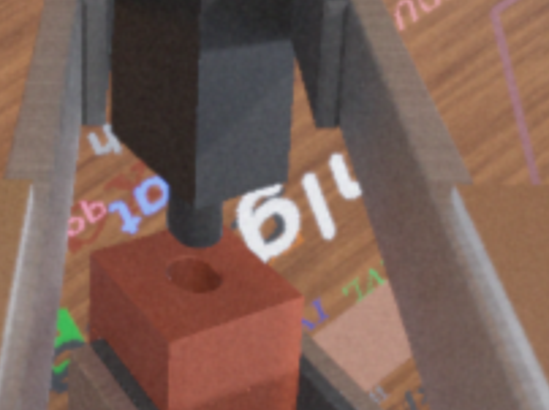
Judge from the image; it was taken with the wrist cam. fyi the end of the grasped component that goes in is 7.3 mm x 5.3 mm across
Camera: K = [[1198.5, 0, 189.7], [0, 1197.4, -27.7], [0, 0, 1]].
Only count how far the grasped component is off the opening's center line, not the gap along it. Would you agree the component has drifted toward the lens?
Yes
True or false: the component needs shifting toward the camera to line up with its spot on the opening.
False
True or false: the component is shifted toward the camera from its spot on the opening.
True
